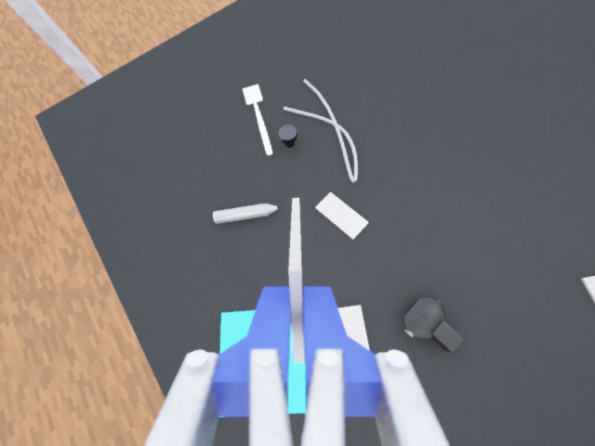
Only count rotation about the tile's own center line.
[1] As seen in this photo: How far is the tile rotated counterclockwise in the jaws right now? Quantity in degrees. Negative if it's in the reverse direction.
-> +2
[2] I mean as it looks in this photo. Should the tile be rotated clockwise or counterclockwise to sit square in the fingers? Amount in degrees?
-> Clockwise, 2 degrees
